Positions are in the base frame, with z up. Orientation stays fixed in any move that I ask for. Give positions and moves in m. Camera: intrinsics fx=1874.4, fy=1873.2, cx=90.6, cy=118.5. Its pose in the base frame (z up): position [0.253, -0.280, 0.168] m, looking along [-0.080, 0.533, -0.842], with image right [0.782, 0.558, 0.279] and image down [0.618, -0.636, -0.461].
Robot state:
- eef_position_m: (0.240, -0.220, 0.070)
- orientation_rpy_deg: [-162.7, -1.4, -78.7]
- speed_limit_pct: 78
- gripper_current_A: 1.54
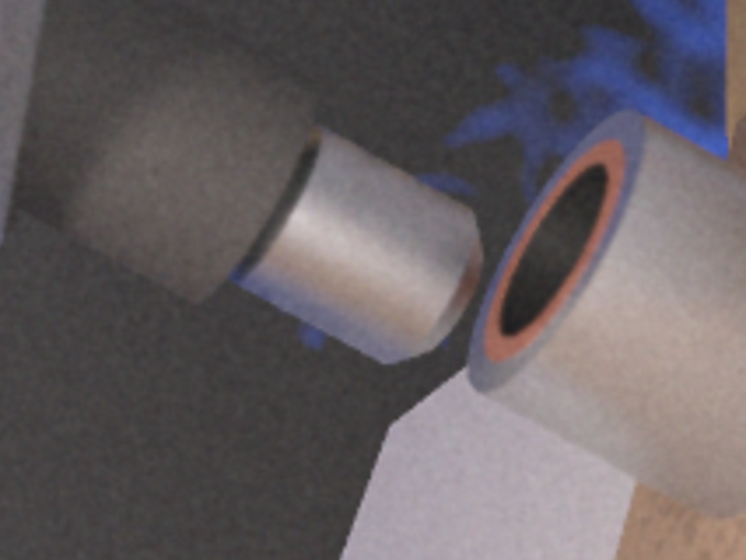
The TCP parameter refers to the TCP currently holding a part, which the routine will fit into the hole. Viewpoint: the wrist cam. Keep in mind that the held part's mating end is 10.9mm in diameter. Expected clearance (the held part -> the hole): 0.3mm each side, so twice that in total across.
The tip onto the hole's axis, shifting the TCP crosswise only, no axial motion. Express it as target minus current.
(0.000, 0.000, 0.010)
